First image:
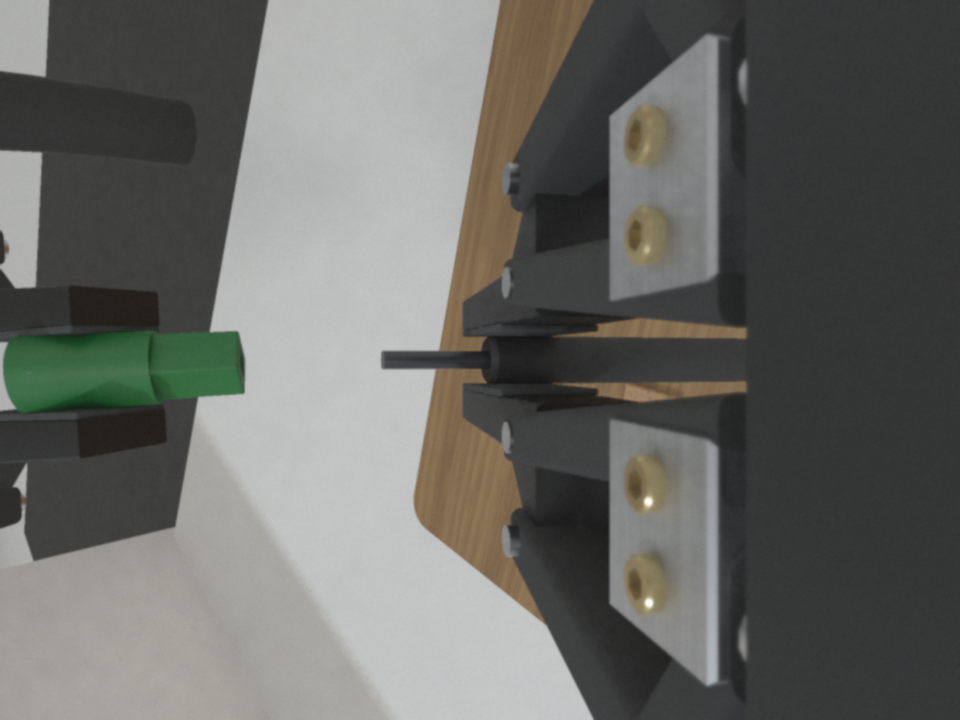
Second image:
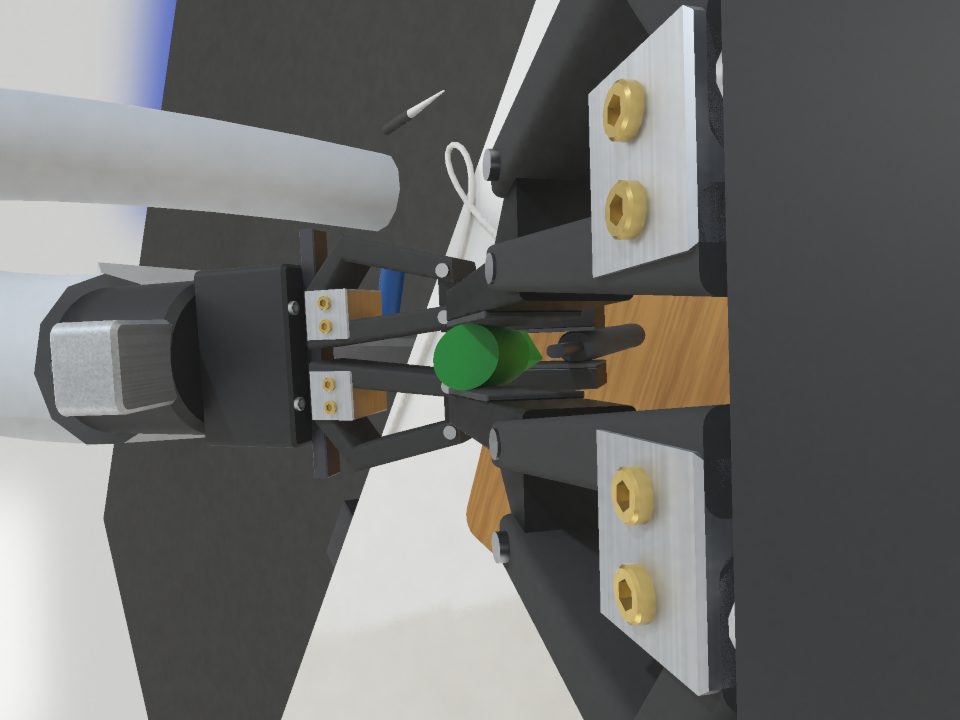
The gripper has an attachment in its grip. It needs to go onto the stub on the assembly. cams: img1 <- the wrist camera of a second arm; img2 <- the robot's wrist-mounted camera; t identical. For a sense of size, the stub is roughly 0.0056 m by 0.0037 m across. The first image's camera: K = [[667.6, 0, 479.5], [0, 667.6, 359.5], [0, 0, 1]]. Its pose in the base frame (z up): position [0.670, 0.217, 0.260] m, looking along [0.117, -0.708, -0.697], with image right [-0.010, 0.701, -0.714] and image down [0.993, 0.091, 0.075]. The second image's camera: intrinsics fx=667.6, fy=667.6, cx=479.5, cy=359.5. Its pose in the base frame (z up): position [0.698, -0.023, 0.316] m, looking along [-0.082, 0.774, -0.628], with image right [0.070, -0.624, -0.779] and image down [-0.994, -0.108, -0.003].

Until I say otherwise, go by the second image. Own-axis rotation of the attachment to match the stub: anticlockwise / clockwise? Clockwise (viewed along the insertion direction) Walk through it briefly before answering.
Across its leading end, its midline runs from (509, 341) to (527, 369)
Matched to the stub, that would run from (518, 339) to (518, 372)
So it's rolled about 31° anticlockwise
Answer: clockwise

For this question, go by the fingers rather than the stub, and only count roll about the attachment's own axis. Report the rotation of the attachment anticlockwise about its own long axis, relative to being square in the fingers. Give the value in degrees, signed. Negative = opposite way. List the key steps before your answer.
Across its leading end, its midline runs from (509, 341) to (527, 369)
Square in the fingers, that would run from (518, 339) to (518, 372)
So it's rolled about 31° anticlockwise
Answer: 31

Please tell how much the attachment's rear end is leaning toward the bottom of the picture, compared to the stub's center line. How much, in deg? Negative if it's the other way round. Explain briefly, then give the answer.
Leading end at (518, 355)
30 mm back along its center line: (475, 356)
If it were straight, that would be at (469, 365)
The difference has a component of 7.1 px toward the top of the picture
At about 4.88 px/mm, that's 7.1 / 4.88 = 1.5 mm
Its rear end leans asin(1.5 / 30) = 3° that way, so its leading end points toward the bottom of the picture
Answer: -3

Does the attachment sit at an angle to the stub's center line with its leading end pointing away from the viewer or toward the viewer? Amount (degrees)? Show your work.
If it were straight, the attachment would be seen about 20° from end-on
It's seen about 17° from end-on
Its rear end leans 20 - 17 = 3° toward the viewer, so its leading end points away from the viewer
Answer: away, 3°

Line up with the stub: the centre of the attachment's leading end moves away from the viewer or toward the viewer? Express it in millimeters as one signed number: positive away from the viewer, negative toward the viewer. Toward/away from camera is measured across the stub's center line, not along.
-1.7

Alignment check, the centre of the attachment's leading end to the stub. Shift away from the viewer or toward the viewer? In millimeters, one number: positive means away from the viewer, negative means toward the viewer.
-1.7
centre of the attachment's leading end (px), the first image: (242, 362)
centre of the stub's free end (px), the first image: (382, 360)
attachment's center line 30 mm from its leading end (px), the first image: (60, 373)
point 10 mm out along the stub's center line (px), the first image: (330, 360)
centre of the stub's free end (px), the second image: (555, 351)
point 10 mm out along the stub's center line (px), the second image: (545, 353)
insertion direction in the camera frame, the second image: [0.39, -0.07, 0.92]
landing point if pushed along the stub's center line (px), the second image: (549, 349)
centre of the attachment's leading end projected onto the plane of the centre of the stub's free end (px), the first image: (383, 362)
